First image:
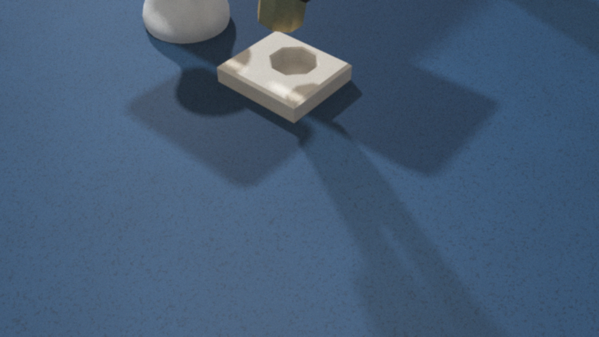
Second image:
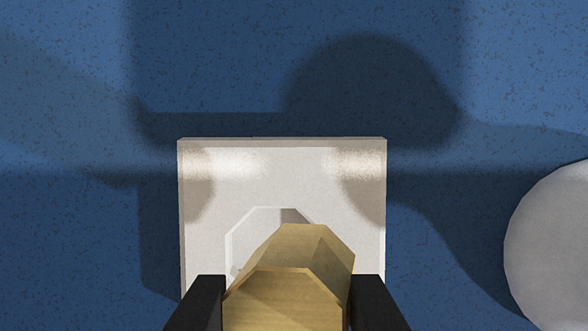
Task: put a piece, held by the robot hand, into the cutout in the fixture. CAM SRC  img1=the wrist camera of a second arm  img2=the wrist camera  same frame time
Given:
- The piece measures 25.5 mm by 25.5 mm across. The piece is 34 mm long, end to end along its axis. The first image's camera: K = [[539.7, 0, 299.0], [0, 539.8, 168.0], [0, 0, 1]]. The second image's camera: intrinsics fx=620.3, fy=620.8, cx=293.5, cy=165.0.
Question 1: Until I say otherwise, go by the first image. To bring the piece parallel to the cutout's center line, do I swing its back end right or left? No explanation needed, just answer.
Left
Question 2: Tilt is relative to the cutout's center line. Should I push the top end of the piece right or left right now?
Left
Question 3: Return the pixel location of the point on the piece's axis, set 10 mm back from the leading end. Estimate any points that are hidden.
(282, 4)
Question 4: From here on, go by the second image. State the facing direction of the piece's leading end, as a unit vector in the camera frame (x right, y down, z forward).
[0.15, -0.17, 0.97]
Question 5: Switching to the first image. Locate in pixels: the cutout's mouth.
(294, 60)
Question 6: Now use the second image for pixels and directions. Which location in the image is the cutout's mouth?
(275, 255)
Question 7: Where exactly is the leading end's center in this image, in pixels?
(305, 272)
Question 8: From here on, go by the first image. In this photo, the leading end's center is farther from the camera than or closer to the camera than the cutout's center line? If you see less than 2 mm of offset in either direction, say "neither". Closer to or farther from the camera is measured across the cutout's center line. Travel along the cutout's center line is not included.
Farther
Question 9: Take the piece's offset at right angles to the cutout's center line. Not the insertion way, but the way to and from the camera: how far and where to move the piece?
3 mm closer to the camera
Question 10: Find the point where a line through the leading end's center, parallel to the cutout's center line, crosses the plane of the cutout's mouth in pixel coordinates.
(280, 57)
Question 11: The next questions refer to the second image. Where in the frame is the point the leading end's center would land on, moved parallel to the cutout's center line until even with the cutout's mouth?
(303, 245)
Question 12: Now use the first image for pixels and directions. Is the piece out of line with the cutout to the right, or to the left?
left
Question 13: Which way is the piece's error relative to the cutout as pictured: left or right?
Left
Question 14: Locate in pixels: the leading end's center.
(279, 19)
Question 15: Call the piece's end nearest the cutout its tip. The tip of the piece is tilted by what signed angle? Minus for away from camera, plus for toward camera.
-4°
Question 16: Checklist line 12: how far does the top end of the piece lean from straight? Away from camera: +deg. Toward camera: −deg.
-4°
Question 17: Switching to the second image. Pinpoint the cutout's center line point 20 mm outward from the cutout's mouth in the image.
(273, 276)
